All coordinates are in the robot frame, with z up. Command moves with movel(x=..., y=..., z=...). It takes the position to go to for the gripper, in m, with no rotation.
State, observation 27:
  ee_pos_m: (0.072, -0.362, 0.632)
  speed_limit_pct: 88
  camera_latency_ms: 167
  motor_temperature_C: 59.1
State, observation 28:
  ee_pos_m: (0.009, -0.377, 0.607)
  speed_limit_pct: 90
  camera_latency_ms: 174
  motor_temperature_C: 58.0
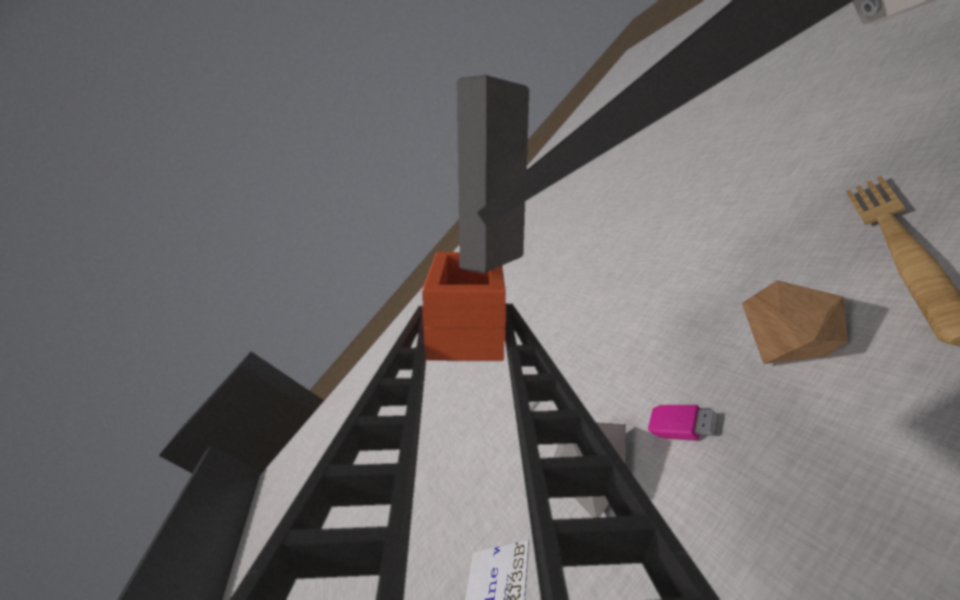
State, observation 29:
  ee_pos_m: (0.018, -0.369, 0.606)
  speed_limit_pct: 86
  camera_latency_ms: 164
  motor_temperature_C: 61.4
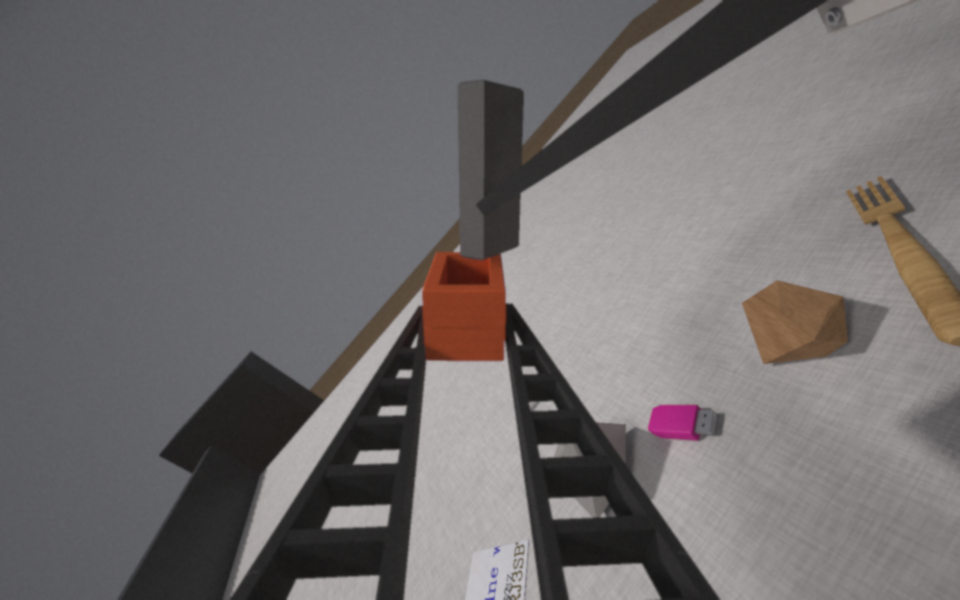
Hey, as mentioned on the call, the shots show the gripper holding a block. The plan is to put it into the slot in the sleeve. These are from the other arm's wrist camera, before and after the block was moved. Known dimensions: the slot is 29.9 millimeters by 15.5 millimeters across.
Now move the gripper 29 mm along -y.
movel(x=0.018, y=-0.398, z=0.606)
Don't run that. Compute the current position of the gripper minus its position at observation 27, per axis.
(-0.054, -0.007, -0.026)
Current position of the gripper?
(0.018, -0.369, 0.606)
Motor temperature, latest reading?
61.4 C
